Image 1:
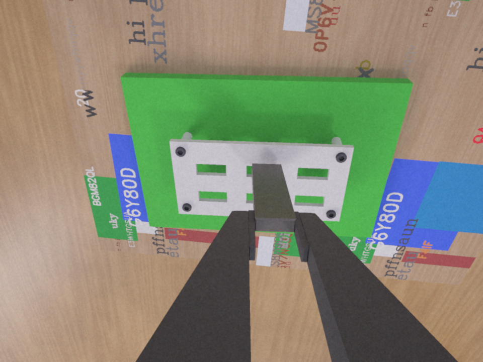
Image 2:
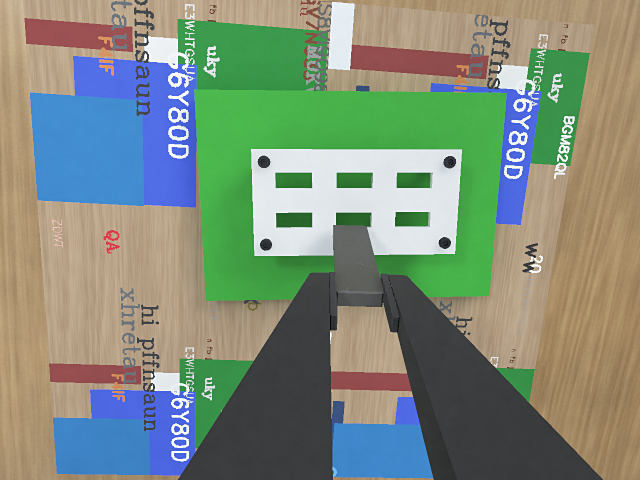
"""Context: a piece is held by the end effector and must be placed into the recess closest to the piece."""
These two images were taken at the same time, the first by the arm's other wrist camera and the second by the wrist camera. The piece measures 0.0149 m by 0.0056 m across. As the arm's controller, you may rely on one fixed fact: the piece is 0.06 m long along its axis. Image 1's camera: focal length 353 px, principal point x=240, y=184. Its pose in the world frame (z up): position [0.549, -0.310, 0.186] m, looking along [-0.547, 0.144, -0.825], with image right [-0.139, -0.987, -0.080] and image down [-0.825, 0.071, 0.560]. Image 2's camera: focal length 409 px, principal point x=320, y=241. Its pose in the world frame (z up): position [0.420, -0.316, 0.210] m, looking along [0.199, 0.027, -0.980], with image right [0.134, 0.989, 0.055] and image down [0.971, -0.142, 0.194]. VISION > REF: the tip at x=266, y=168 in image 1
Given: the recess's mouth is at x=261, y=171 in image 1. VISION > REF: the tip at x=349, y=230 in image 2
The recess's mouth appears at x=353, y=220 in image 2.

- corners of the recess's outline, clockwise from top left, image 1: x=246, y=165, x=277, y=166, x=276, y=178, x=246, y=176
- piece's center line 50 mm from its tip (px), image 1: x=273, y=212
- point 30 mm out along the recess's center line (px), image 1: x=259, y=206
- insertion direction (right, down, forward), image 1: [0.08, -0.56, 0.82]
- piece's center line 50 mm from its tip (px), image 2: x=357, y=284
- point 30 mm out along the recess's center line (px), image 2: x=364, y=231
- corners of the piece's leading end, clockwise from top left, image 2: x=334, y=225, x=365, y=226, x=364, y=235, x=334, y=234
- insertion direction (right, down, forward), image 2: [-0.05, -0.19, 0.98]
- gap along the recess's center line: 3.4 mm
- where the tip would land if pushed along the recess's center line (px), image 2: x=348, y=229
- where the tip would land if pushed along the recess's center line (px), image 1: x=266, y=165
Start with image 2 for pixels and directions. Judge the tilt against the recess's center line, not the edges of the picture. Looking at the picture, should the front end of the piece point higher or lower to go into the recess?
lower
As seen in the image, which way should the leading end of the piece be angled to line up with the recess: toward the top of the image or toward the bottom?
bottom
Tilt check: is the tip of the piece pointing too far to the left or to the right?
right
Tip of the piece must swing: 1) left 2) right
1
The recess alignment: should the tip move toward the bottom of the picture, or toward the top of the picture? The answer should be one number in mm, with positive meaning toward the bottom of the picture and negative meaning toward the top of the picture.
-4.3
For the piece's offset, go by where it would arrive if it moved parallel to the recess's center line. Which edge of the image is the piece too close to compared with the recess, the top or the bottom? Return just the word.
bottom
